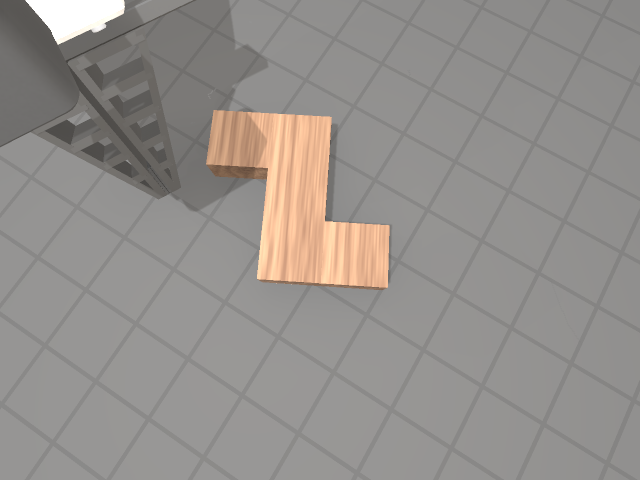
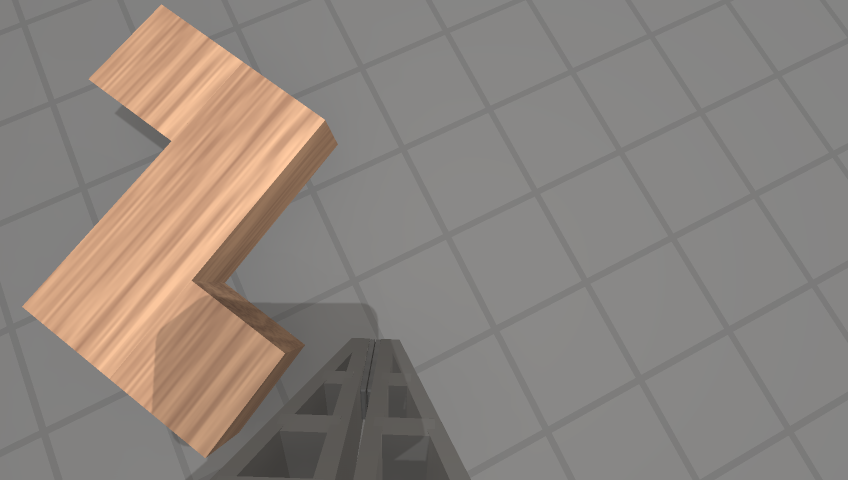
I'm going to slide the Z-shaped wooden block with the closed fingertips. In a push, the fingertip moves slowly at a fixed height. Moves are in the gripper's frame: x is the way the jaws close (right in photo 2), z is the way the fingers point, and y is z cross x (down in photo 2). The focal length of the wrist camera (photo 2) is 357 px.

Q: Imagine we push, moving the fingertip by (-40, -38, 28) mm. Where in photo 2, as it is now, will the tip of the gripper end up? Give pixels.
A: (240, 173)

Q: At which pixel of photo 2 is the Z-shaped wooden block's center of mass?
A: (199, 215)

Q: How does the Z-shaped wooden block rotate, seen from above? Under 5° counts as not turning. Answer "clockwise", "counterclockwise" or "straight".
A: counterclockwise

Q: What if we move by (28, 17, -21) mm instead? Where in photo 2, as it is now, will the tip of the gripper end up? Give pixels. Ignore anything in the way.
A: (487, 477)
